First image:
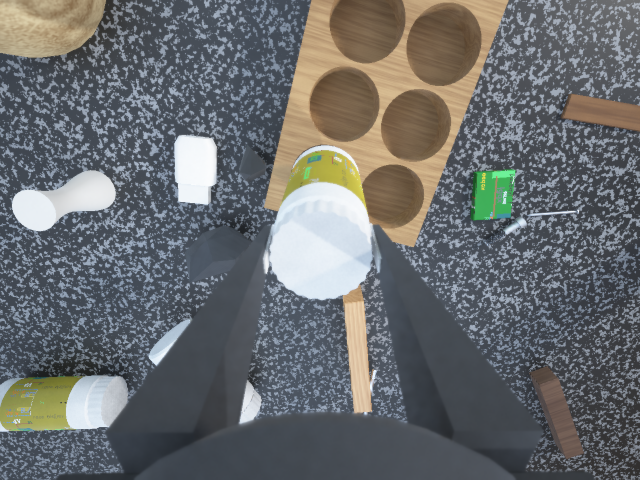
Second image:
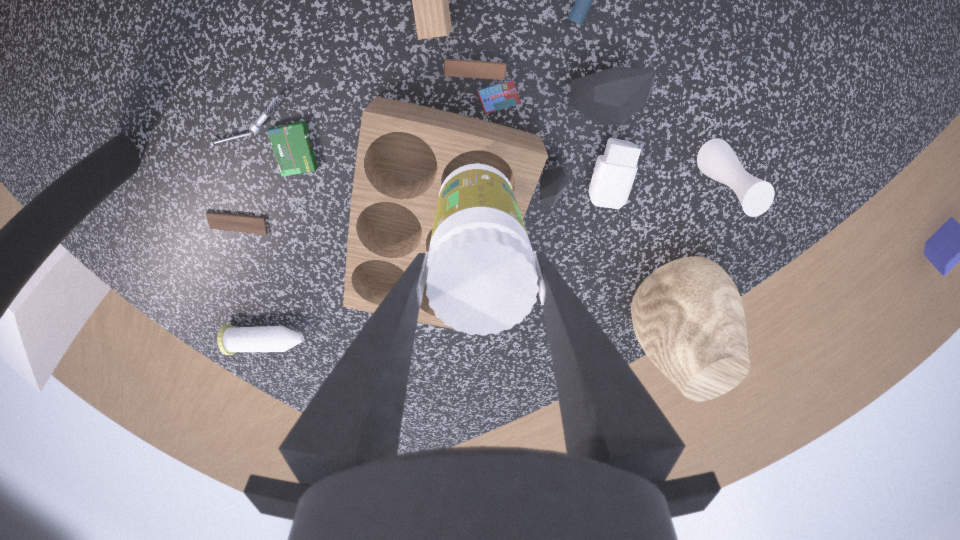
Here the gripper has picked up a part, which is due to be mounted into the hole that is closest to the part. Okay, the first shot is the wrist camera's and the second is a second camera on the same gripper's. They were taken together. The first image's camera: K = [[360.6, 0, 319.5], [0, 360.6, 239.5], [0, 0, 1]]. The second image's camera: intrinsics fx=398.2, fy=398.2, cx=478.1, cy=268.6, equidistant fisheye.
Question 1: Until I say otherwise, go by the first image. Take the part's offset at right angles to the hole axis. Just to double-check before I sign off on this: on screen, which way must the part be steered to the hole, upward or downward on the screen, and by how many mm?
Downward, 2.5 mm
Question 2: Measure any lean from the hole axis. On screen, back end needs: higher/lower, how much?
Higher, 9°
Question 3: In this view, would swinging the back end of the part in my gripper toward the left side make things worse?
Yes
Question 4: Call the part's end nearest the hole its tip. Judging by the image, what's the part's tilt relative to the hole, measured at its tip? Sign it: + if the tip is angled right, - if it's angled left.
2°
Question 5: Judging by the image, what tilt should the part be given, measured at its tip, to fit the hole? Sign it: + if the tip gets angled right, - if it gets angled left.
-2°
